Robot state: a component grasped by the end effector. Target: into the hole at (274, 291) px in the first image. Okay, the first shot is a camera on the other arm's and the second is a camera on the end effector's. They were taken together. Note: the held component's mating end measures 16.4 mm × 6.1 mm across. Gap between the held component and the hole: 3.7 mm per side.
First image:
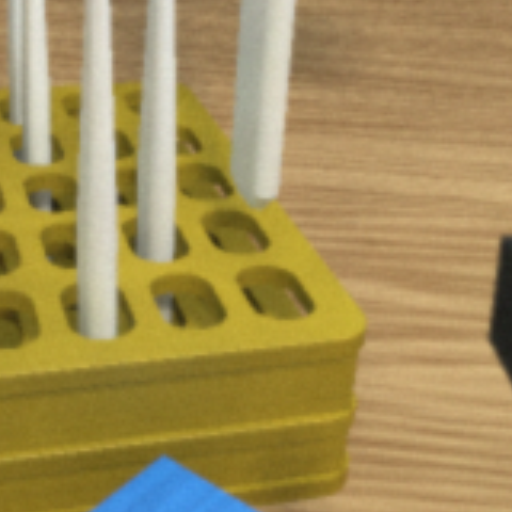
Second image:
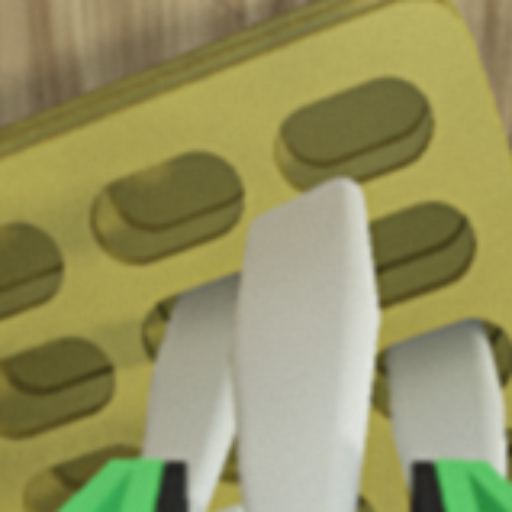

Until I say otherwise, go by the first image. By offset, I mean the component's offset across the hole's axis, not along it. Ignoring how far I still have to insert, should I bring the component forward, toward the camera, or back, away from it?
I should bring it forward.
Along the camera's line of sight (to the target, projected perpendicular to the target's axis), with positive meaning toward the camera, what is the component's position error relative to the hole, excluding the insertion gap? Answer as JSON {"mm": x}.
{"mm": -7}
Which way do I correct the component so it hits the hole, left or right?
right
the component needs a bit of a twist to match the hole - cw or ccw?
cw
